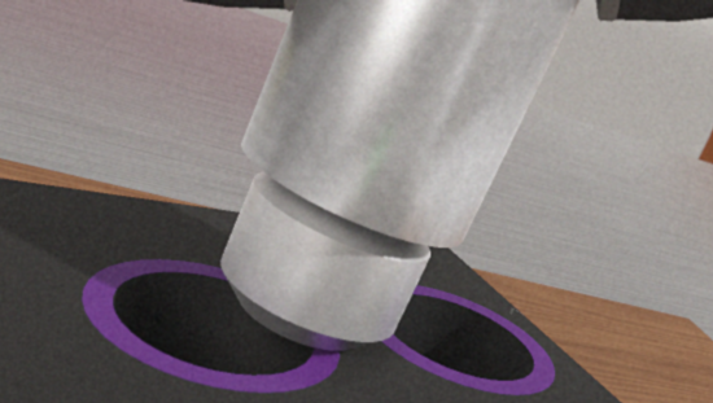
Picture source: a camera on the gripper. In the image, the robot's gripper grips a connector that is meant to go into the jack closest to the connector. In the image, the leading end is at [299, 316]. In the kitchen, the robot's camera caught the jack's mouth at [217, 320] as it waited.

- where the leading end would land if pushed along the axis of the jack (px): [297, 322]

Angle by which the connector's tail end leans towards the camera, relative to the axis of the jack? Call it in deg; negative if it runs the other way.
-3

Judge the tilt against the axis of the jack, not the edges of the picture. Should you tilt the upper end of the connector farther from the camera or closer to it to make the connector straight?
closer
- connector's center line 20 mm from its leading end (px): [381, 131]
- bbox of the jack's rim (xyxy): [113, 272, 314, 375]
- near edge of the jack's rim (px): [197, 366]
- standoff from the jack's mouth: 0.7 mm
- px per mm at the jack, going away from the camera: 4.9

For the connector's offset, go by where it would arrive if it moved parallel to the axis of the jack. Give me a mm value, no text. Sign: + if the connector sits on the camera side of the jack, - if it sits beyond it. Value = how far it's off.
-4.7

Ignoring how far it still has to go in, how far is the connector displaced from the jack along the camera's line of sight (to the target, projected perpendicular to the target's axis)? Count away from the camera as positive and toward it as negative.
+4.7 mm

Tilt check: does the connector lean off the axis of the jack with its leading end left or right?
left
